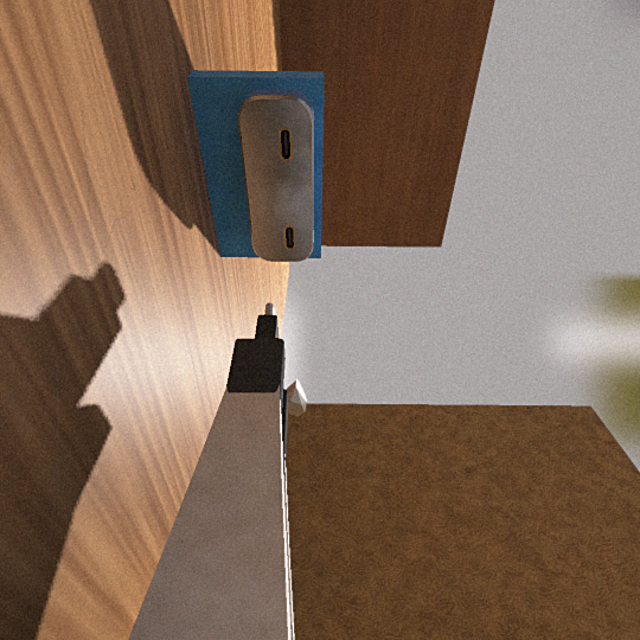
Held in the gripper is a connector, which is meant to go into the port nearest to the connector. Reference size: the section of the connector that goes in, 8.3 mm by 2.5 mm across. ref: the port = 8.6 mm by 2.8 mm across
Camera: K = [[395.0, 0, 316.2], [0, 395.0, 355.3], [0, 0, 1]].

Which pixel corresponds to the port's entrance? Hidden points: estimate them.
[289, 238]
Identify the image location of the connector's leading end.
[270, 312]
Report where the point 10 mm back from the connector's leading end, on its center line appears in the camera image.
[268, 334]
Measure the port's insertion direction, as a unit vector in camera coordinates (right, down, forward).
[0.00, -0.71, 0.71]
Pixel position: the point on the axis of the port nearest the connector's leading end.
[283, 302]
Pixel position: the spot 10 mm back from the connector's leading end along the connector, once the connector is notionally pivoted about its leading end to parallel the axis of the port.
[267, 334]
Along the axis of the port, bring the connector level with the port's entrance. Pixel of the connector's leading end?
[279, 248]
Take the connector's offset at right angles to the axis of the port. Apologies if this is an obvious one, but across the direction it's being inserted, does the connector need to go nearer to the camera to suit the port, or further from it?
nearer
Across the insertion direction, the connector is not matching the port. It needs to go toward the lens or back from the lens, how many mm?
Toward the lens, 4.8 mm.
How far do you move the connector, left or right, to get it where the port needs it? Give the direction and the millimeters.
3.4 mm right
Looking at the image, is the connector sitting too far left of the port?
Yes
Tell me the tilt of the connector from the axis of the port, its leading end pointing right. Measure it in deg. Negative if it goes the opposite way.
-1
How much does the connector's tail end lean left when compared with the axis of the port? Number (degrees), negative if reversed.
-1
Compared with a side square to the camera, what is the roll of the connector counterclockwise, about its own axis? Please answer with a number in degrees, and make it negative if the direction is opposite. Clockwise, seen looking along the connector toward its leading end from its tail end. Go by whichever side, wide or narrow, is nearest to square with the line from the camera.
9
